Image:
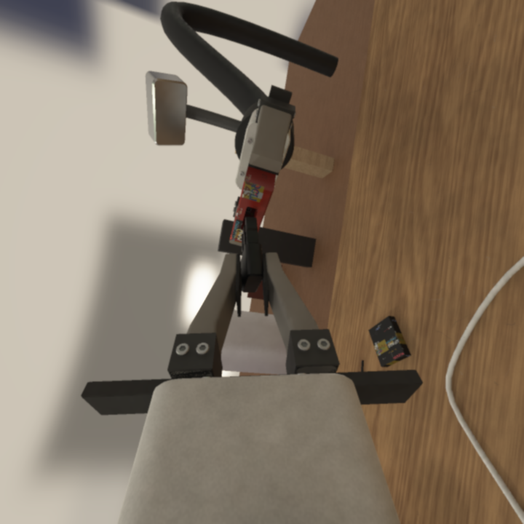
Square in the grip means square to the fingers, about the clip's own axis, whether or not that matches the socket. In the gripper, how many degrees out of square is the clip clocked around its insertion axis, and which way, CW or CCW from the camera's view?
10° CW
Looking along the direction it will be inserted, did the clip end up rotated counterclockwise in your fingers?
No
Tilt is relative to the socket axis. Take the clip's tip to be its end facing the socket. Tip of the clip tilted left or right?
Left
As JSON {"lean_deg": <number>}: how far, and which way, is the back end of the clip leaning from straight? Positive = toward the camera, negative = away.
{"lean_deg": -7}
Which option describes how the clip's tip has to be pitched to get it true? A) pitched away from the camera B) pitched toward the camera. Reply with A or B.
A
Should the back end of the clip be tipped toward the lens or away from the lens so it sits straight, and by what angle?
Toward the lens, 7°
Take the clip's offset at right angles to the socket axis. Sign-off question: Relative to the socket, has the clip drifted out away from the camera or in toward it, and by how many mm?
In toward the camera, 5.9 mm
